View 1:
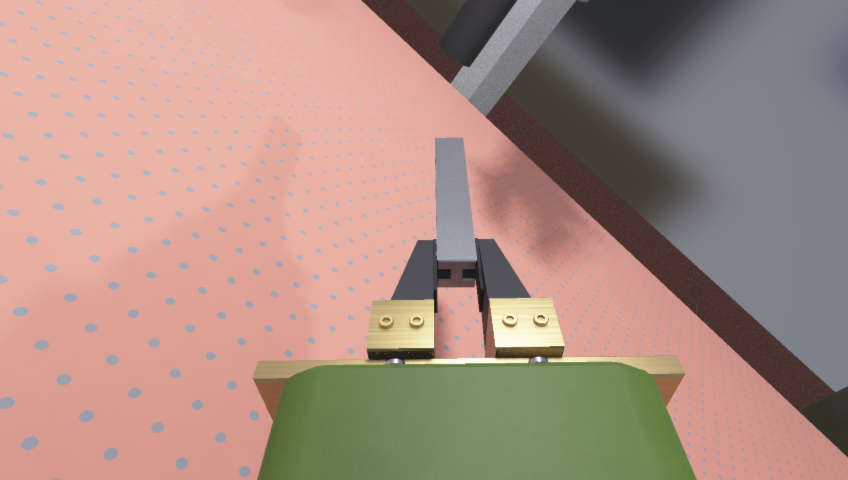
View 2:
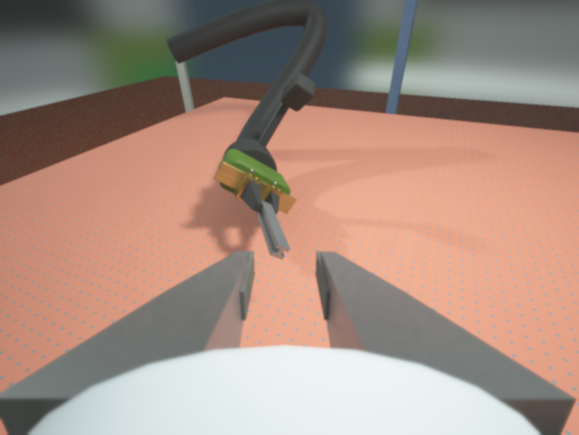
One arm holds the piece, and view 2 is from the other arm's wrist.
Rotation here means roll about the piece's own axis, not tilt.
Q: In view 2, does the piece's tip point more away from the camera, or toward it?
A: toward

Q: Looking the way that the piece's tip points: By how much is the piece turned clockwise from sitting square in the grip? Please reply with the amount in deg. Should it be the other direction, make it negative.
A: 1
